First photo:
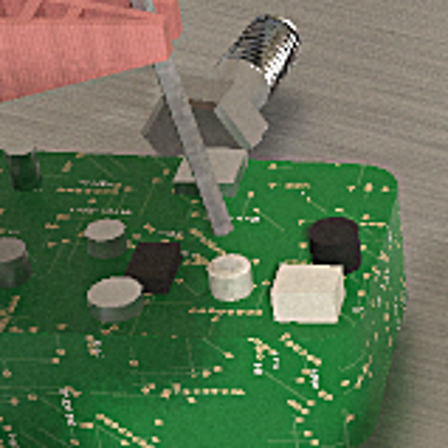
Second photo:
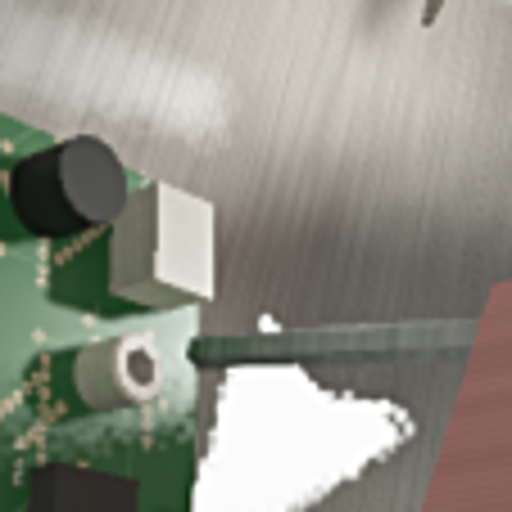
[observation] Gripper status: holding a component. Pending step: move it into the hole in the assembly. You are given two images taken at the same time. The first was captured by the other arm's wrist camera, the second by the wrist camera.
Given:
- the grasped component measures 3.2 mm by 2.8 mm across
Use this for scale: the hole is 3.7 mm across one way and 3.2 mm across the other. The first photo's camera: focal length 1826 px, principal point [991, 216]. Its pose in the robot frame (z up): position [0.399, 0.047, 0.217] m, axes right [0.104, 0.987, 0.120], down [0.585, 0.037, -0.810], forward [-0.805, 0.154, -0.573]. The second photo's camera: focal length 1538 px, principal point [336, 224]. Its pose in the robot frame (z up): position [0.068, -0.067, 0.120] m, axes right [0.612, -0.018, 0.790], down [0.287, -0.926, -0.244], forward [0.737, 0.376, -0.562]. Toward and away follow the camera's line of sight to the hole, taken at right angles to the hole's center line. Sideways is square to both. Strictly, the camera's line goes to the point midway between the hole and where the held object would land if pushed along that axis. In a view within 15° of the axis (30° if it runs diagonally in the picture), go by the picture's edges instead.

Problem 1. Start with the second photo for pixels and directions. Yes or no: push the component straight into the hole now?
No. Swing the component's rear end 8° up in the image and 7° farther from the camera, pivoting on its leading end. Then guide it straight in.
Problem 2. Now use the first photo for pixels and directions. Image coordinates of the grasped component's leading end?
[223, 231]
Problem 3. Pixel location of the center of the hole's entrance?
[228, 264]
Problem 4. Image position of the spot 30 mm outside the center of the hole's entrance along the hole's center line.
[204, 104]
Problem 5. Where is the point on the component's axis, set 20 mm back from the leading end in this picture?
[184, 121]
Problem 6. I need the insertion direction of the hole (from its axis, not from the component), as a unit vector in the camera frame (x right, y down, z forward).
[-0.12, 0.81, 0.57]
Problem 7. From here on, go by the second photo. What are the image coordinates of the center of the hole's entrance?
[141, 366]
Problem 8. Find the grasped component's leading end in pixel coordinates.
[197, 351]
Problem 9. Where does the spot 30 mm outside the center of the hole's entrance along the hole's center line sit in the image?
[429, 290]
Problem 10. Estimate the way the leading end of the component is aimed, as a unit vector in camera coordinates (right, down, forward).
[-0.75, 0.09, 0.66]
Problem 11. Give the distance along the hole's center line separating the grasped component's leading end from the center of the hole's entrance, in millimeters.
6.6
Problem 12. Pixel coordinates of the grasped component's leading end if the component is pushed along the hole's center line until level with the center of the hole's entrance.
[140, 366]
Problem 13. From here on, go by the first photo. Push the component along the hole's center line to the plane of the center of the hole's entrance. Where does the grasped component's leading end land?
[228, 264]
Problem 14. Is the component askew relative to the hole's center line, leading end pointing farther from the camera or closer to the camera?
closer
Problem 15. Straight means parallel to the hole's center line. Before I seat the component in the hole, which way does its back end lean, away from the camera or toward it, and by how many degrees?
Away from the camera, by 6 degrees.
